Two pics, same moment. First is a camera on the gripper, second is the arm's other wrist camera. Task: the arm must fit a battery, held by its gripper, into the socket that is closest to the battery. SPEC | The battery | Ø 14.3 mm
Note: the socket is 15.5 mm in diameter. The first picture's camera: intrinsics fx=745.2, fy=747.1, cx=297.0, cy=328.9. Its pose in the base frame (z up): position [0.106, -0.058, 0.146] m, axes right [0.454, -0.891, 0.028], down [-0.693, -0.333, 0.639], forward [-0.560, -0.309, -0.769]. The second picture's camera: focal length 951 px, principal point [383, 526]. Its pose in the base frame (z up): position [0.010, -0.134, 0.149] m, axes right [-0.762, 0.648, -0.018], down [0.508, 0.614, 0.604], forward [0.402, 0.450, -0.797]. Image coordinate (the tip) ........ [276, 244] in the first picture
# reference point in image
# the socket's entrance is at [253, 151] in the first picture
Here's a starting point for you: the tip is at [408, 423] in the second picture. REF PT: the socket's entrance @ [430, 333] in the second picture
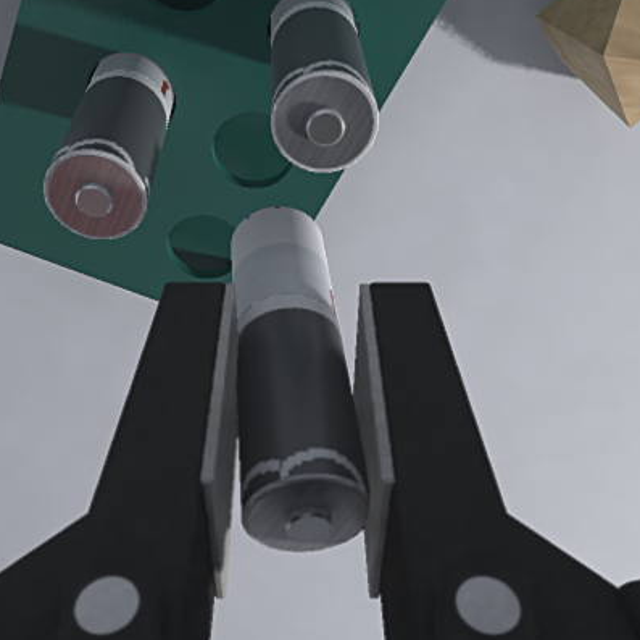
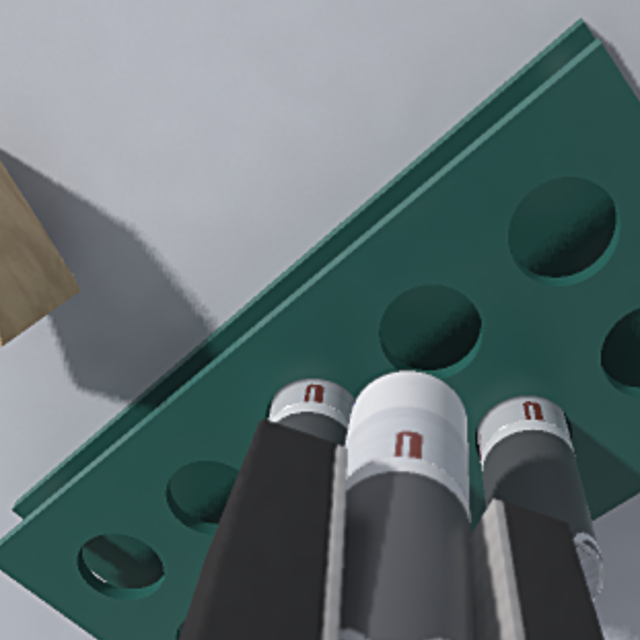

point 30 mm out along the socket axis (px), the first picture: [250, 239]
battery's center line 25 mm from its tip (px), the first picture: [289, 355]
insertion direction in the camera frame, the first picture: [-0.03, -0.64, 0.77]
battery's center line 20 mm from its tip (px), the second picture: [401, 511]
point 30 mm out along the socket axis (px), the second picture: [435, 440]
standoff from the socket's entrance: 30 mm
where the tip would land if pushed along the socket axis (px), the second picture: [408, 318]
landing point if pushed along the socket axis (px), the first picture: [275, 155]
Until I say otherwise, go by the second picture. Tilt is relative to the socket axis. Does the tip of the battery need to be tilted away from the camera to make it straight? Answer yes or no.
no
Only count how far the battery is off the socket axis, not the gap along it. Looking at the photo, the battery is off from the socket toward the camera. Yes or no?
Yes
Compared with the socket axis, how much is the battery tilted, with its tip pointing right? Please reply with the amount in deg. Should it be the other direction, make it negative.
+2
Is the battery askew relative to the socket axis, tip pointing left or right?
right
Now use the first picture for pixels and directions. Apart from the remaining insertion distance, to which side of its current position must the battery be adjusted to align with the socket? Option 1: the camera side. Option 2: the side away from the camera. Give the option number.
1
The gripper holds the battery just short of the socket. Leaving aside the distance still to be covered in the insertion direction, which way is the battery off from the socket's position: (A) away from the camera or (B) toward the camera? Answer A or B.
A
